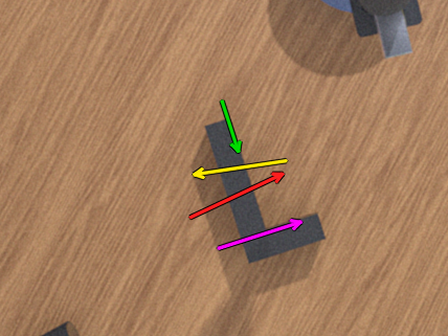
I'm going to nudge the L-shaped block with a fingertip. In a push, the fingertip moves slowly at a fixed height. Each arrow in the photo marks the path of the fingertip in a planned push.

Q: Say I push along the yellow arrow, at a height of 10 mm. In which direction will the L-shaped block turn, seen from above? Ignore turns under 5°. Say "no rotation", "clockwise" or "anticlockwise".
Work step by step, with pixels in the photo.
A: The push goes from (285, 160) to (194, 174).
In the photo, it goes mostly left.
The center of mass is at (255, 202).
The push's line passes above the center of mass.
Pushing left, above the center of mass, turns it counterclockwise.
Answer: anticlockwise
